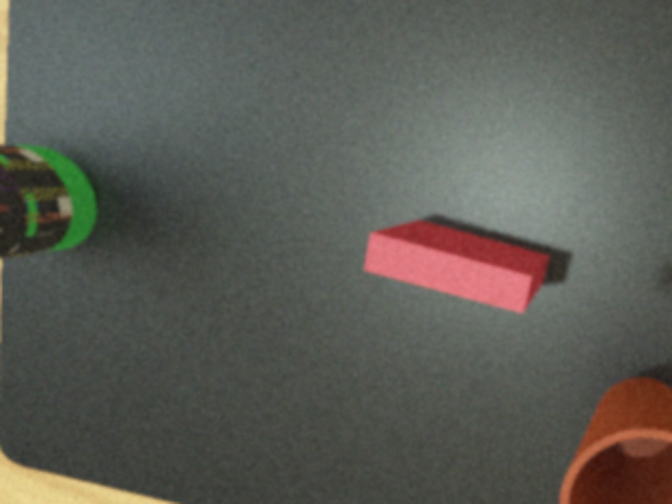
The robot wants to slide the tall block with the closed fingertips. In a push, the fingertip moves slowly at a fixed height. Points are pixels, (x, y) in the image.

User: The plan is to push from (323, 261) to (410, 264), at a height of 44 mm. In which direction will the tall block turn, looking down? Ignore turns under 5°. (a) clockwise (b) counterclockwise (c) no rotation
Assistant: c
